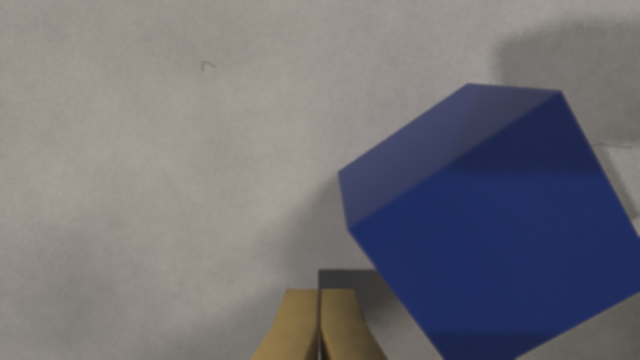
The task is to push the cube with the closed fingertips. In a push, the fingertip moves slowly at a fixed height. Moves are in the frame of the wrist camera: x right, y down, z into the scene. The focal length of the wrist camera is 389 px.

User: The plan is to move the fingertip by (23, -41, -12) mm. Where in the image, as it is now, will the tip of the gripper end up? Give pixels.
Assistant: (417, 169)

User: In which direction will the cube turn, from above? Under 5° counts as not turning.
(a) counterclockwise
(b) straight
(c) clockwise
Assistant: c
